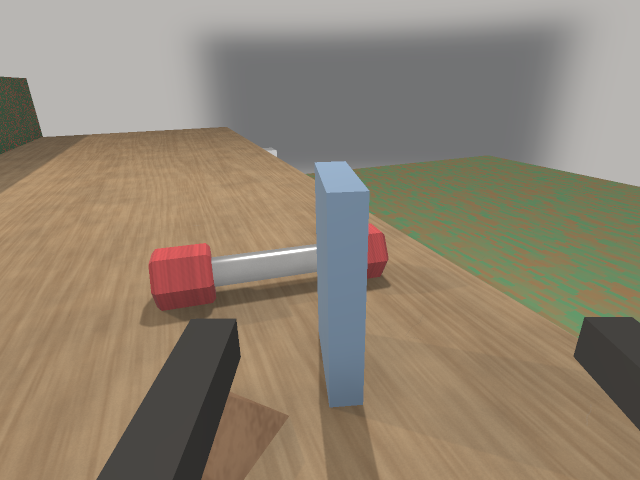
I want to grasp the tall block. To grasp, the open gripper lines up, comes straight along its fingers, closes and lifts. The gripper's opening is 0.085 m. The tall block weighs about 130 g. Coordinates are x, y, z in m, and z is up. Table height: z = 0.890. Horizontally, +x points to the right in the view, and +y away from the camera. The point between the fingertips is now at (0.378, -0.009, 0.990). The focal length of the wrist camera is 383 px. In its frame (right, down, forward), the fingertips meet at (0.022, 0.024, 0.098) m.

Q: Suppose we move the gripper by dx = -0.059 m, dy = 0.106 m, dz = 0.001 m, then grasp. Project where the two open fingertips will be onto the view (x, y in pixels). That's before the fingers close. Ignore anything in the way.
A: (165, 209) and (330, 207)

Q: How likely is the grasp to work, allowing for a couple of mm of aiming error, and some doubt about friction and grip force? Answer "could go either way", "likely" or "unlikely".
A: unlikely
